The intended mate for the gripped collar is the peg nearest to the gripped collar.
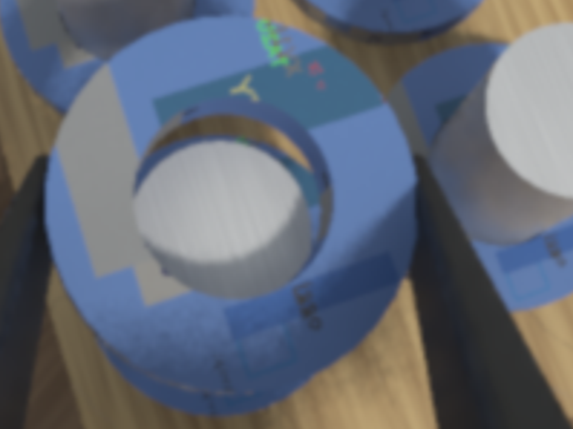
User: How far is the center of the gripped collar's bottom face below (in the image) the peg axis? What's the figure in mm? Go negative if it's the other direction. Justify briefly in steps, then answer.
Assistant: Lower end at (226, 207), peg at (219, 232)
Gap along the axis ≈ 2.2 mm
Pushed straight on, it lands at (225, 210)
Its miss has a component of 22.7 px toward the top of the picture
Scale that way ≈ 8.51 px/mm
Offset = 22.7 / 8.51 = 2.7 mm
Answer: -2.7
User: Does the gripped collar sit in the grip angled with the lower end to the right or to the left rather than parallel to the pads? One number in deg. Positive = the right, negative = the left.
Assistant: -6
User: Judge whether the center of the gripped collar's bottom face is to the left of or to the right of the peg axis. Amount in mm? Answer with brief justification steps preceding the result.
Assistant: Lower end at (226, 207), peg at (219, 232)
Gap along the axis ≈ 2.2 mm
Pushed straight on, it lands at (225, 210)
Its miss has a component of 6.3 px to the right
Scale that way ≈ 8.42 px/mm
Offset = 6.3 / 8.42 = 0.7 mm
Answer: 0.7 mm right
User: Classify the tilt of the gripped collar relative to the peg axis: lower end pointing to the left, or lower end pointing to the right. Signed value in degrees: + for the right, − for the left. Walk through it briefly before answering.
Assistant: Lower end at (226, 207)
10 mm back along its center line: (235, 194)
If it were straight, that would be at (226, 194)
The difference has a component of 8.9 px to the right
At about 9.06 px/mm, that's 8.9 / 9.06 = 1.0 mm
Its top leans asin(1.0 / 10) = 6° that way, so its lower end points to the left
Answer: -6
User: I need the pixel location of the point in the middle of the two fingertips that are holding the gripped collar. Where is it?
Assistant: (230, 190)
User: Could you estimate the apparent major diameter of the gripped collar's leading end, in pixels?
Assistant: 358
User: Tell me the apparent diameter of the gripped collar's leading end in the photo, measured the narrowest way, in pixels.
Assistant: 349
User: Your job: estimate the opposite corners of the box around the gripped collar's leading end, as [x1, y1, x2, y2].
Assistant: [48, 37, 399, 393]
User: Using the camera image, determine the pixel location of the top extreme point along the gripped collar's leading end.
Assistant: (226, 37)
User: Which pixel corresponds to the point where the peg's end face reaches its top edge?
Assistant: (219, 141)
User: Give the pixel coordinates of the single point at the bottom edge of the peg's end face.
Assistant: (219, 328)
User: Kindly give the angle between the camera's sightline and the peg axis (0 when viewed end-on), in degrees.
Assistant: 7
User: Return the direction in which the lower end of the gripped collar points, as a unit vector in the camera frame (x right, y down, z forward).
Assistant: [-0.11, 0.33, 0.94]
